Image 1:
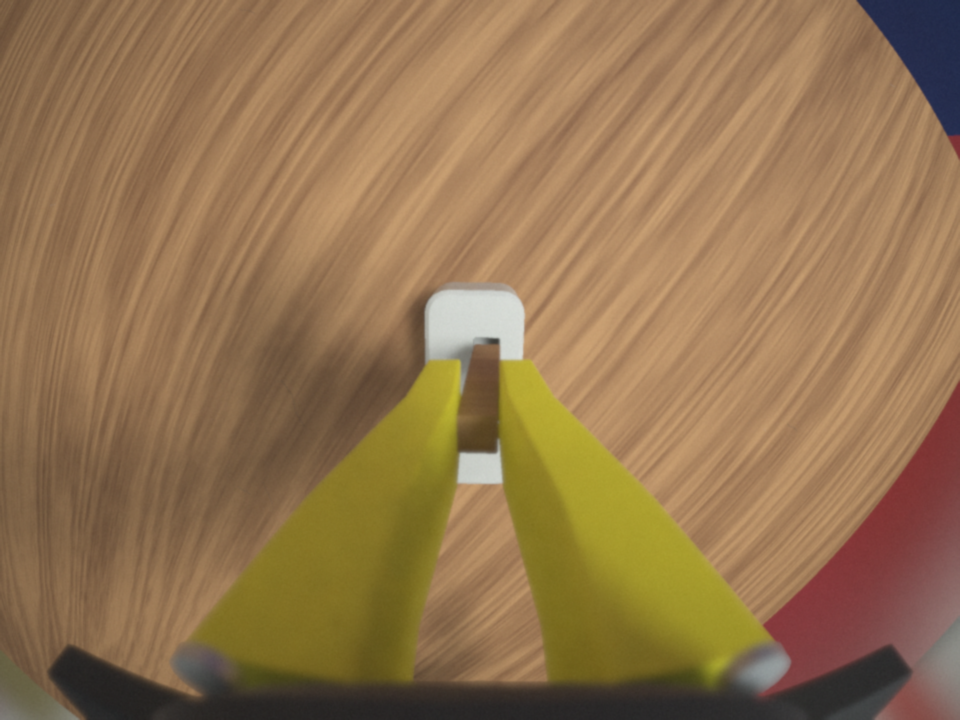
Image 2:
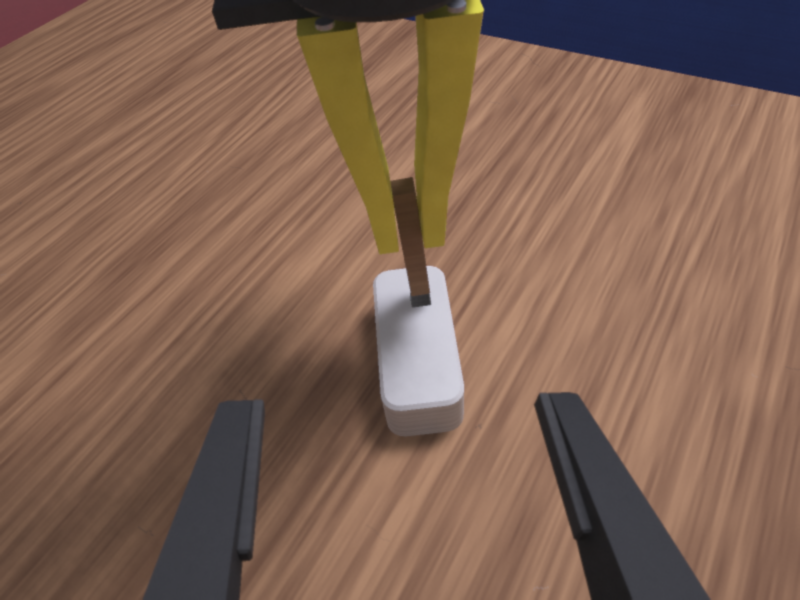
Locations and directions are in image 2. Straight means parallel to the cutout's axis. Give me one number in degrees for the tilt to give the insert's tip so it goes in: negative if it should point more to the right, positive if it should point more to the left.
+3°
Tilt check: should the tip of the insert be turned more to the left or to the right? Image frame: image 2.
left
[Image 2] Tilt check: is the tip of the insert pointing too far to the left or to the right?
right
